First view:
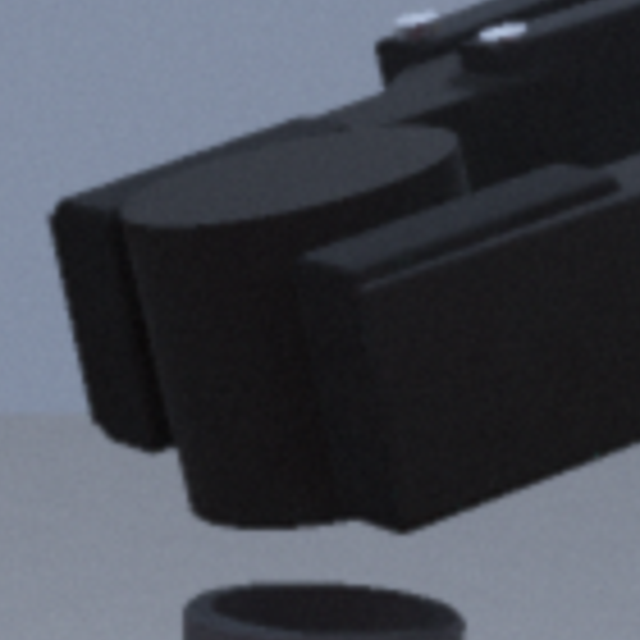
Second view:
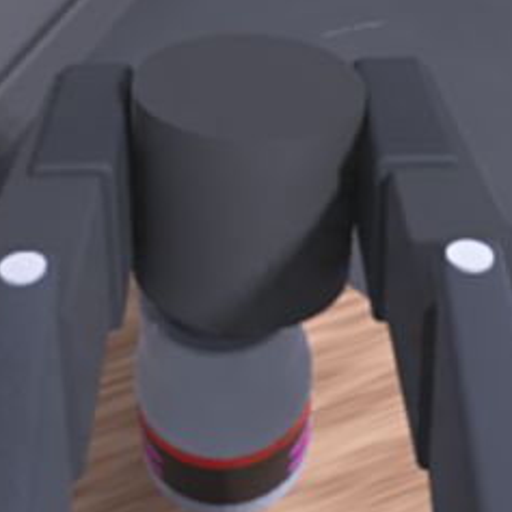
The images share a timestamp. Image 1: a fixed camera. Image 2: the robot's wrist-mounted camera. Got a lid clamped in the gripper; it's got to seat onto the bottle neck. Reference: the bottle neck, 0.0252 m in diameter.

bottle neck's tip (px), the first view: (324, 609)
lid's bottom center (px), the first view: (357, 473)
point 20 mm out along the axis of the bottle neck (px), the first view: (329, 390)
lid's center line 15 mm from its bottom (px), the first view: (321, 317)
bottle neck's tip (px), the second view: (220, 283)
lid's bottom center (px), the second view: (241, 261)
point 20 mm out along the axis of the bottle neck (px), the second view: (216, 192)
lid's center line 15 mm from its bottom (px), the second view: (245, 170)
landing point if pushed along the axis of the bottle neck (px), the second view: (242, 312)
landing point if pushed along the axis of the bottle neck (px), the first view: (354, 597)

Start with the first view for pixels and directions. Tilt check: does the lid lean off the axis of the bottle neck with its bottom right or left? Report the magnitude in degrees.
14 degrees right

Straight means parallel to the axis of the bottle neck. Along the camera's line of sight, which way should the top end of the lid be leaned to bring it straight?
Away from the camera

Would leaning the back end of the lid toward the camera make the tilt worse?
Yes

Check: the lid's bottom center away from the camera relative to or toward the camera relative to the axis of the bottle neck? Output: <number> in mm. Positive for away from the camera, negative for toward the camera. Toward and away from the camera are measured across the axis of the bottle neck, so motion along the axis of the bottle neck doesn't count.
+5.8

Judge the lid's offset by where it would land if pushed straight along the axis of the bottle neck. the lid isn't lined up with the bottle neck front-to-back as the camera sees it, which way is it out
back, away from the camera

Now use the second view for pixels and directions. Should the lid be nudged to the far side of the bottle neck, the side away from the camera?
Yes
